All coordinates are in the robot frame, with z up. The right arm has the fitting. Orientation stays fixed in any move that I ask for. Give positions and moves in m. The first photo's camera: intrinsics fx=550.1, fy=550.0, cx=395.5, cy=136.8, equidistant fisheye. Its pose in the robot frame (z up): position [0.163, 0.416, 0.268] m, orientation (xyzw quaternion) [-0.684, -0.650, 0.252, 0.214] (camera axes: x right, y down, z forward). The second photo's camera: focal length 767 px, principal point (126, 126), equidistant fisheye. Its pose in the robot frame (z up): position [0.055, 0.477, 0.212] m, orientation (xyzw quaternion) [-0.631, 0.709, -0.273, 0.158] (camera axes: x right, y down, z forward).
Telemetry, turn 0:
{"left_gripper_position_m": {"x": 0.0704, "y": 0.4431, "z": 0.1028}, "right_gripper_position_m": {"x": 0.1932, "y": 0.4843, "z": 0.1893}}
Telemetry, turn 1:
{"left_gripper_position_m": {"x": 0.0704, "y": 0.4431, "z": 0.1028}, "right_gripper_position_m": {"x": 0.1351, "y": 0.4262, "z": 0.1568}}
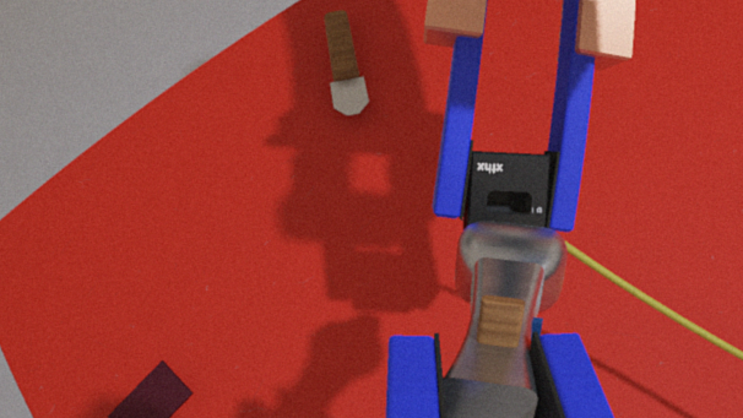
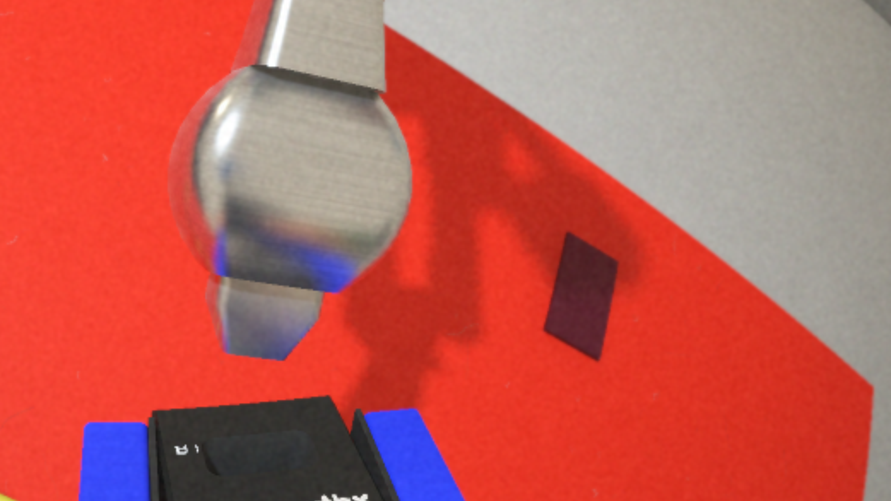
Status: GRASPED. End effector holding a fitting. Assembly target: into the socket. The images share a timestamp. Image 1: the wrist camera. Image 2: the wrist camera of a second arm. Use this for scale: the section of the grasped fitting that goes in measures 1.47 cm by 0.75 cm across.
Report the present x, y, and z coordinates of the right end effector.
{"x": 0.1351, "y": 0.4262, "z": 0.1568}

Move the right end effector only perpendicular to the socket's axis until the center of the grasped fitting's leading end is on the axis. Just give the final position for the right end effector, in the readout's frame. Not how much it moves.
{"x": 0.1295, "y": 0.4265, "z": 0.1611}
